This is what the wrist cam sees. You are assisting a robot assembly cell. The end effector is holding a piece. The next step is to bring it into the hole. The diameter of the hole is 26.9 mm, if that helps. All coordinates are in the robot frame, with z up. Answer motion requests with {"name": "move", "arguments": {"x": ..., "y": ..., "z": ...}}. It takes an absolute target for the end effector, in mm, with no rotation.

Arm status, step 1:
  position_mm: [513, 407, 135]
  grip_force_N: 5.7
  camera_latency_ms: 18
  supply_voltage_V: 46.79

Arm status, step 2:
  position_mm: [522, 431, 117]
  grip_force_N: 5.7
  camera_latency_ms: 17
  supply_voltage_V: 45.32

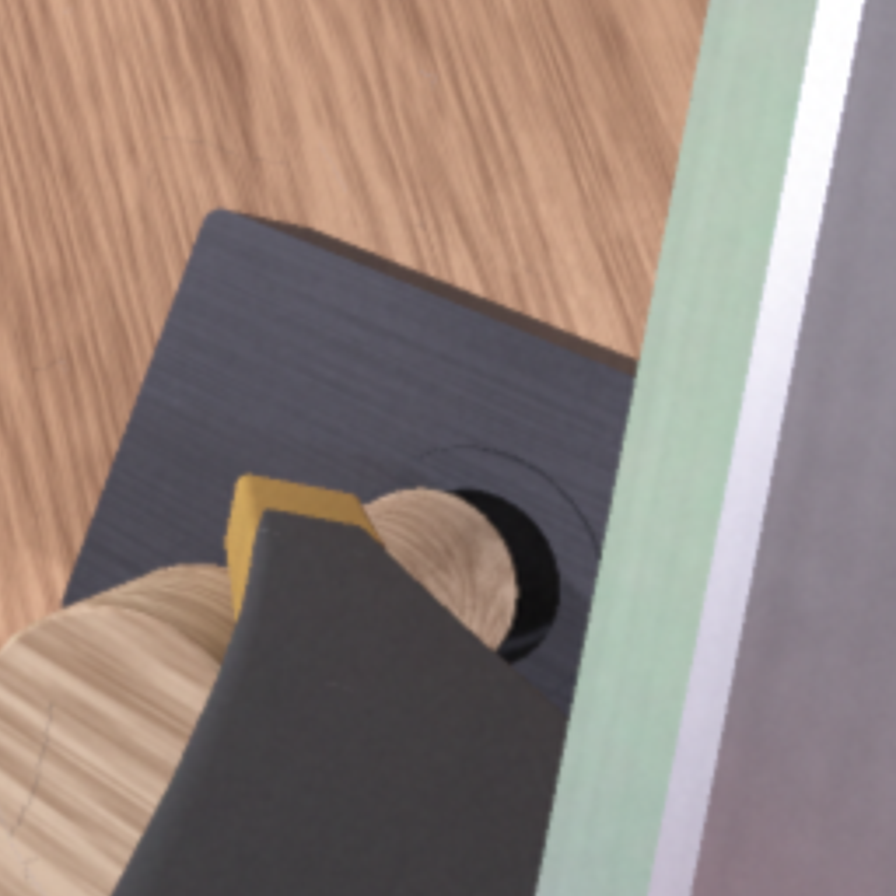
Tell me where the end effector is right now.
[522, 431, 117]

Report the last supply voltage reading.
45.32 V
